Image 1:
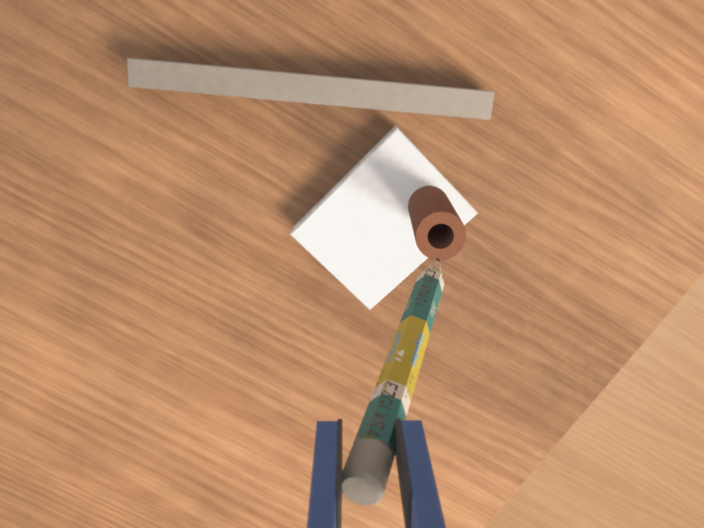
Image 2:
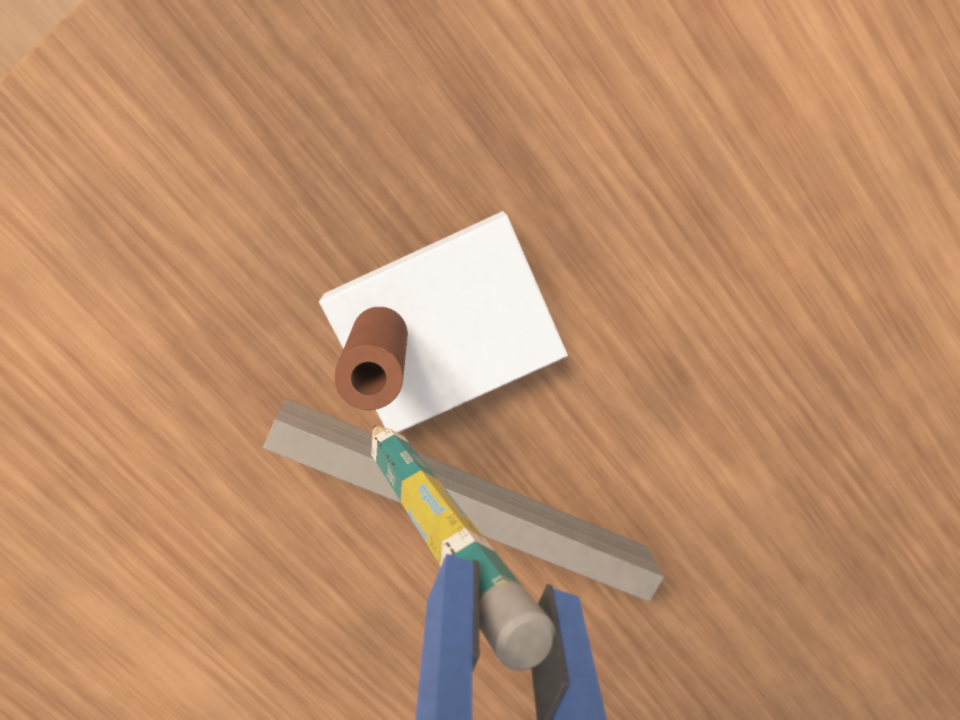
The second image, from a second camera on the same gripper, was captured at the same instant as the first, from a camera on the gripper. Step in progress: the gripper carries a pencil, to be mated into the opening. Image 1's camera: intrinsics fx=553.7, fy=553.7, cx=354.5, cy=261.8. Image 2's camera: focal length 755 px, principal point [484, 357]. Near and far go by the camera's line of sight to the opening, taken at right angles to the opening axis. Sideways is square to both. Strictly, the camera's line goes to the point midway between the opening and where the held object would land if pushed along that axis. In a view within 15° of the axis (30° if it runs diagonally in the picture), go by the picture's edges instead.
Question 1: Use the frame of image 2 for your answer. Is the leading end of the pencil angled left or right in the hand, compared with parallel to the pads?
left

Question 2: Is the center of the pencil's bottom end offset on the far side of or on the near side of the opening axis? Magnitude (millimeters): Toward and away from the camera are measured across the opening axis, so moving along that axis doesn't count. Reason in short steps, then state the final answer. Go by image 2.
Image 2: leading end at [374, 427], opening at [368, 378]
Image 1: leading end at [437, 259], opening at [440, 236]
Let g be the gap along the axis, d the offset away from image 2's camera, and s the offset to the right in image 2
s ≈ 5.3 mm
In image 2 it looks 14.1 mm out along the axis: 0.31 g + 0.95 d - 0.03 s = 14.1
In image 1 it looks 8.3 mm out along the axis: 0.29 g - 0.92 d - 0.27 s = 8.3
Solving: g = 39.9 mm, d = 2.0 mm
Final answer: far side, 2.0 mm

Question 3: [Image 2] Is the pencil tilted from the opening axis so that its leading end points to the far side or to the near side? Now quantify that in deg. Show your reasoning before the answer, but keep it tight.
Leading end at [374, 427]
50 mm back along its center line: [416, 486]
If it were straight, that would be at [360, 501]
The difference has a component of 21.3 px to the near side
At about 3.74 px/mm, that's 21.3 / 3.74 = 5.7 mm
Its back end leans asin(5.7 / 50) = 7° that way, so its leading end points to the far side
Final answer: far side, 7 degrees
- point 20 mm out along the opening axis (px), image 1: [445, 248]
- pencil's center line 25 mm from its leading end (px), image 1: [428, 288]
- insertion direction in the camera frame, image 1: [0.04, -0.31, 0.95]
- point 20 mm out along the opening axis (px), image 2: [364, 396]
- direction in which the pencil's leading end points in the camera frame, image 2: [-0.34, -0.21, 0.92]
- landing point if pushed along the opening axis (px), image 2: [382, 386]
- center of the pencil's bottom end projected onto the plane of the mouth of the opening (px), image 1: [429, 233]
